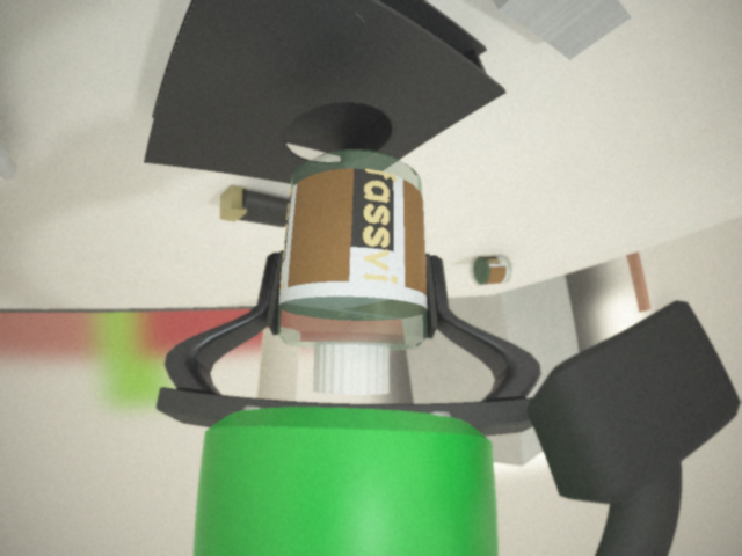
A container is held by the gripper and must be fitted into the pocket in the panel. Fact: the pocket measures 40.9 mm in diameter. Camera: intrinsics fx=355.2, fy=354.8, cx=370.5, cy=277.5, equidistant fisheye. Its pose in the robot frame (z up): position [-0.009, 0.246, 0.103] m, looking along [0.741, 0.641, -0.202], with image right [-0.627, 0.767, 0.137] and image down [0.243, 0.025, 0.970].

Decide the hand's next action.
Swing the container's back end 9° right and 3° to the far side, pivoting on its leading end. Move the container 0.004 m left and 0.016 m to the far side. Then guide it straight in.
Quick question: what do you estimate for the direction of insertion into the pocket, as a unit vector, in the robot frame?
[0.00, 0.00, -1.00]
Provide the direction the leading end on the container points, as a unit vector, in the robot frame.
[-0.06, 0.15, -0.99]
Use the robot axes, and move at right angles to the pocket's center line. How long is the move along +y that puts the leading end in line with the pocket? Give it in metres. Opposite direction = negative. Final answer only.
0.007
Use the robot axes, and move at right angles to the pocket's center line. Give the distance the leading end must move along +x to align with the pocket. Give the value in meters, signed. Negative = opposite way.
0.015
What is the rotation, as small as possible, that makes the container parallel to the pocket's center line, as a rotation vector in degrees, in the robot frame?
[-9, -3, 0]
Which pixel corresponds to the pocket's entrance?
(339,139)
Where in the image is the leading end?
(356,182)
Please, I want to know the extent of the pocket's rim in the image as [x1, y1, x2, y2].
[285, 105, 392, 166]
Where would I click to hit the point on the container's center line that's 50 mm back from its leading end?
(351,351)
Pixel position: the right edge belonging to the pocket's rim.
(392,133)
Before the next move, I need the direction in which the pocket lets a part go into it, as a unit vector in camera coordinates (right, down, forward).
[-0.14, -0.97, 0.20]
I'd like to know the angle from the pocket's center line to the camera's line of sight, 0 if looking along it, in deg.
55°
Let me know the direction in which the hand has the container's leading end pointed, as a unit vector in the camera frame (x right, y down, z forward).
[0.02, -0.97, 0.25]
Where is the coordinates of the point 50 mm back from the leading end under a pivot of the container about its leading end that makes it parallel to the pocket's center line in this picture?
(380,349)
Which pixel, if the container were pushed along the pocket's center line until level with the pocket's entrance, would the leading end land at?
(346,112)
